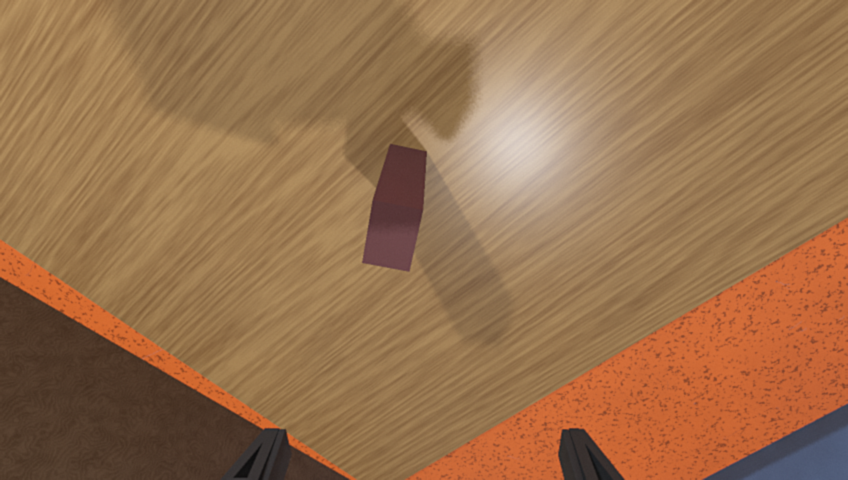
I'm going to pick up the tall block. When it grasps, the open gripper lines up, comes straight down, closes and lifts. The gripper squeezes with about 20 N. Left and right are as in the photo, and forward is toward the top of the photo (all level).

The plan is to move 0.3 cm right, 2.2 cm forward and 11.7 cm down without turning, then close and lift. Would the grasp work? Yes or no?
Yes

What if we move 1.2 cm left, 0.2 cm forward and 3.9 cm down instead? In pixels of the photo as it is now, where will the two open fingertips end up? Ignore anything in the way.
(286, 350) and (504, 349)

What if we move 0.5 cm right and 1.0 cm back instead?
(310, 462) and (572, 463)

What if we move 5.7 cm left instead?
(106, 437) and (370, 437)
